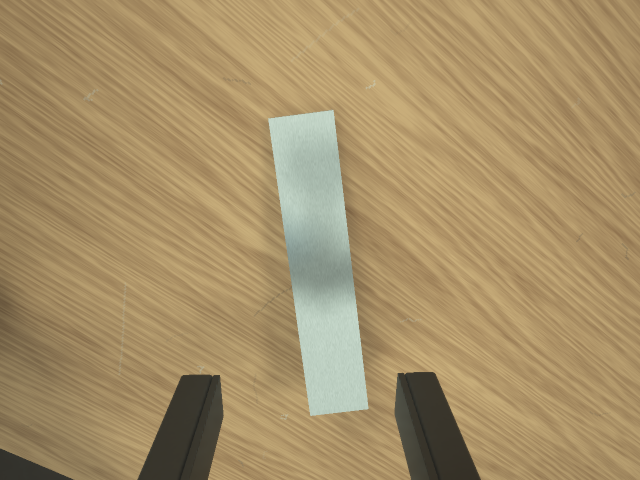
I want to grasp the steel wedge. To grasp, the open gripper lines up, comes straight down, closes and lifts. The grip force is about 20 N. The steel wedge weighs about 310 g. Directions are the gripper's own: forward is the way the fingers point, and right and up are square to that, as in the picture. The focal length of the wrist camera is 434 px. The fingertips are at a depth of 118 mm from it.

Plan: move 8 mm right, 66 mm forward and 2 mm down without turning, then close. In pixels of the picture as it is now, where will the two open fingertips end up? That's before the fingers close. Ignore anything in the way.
(272, 290) and (385, 289)

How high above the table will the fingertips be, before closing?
3 mm

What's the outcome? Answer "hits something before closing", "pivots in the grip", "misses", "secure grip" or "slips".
secure grip

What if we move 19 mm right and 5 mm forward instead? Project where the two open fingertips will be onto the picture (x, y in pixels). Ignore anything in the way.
(292, 382) and (457, 380)
